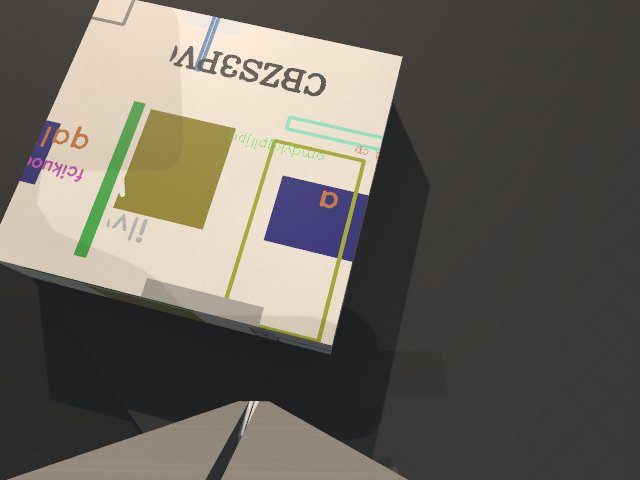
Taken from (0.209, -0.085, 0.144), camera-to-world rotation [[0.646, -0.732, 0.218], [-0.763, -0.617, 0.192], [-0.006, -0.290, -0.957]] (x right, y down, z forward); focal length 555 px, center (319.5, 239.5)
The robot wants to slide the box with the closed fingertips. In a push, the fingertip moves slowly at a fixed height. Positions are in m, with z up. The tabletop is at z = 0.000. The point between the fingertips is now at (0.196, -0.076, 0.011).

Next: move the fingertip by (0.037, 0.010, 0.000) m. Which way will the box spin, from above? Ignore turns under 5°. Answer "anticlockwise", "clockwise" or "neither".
anticlockwise

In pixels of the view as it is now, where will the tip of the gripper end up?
(327, 278)

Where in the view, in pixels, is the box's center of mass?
(213, 169)
